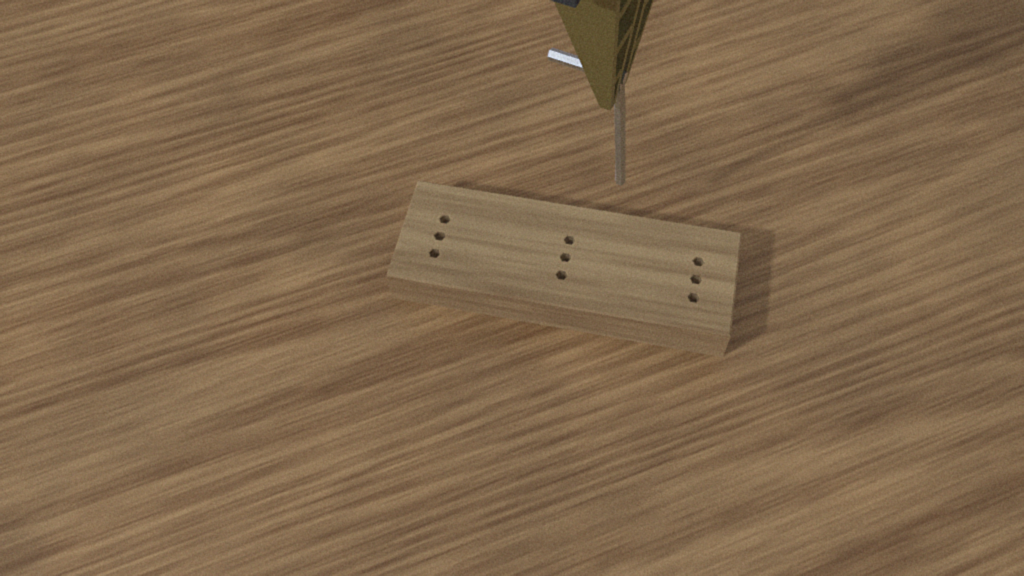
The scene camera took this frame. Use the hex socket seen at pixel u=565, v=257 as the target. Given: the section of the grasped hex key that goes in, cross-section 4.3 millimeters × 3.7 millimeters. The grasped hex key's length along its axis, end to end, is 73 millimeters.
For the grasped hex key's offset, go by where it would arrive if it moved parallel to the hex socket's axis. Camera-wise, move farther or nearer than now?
Nearer
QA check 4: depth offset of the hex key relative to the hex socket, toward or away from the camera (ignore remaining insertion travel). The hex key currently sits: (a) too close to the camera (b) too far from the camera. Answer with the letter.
b
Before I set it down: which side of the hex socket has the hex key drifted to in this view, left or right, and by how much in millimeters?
Right, 19.2 millimeters
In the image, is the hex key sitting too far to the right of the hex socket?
Yes
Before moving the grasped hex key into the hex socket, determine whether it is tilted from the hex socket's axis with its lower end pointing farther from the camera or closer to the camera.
farther
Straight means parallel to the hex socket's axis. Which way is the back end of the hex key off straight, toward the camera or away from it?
Toward the camera, by 9°.
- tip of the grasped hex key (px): (620, 181)
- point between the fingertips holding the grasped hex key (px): (613, 94)
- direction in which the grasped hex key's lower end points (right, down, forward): [0.12, 0.38, 0.92]
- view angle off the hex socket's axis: 33°
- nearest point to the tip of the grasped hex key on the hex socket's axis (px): (567, 221)
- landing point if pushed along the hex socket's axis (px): (615, 217)
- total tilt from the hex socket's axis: 10°
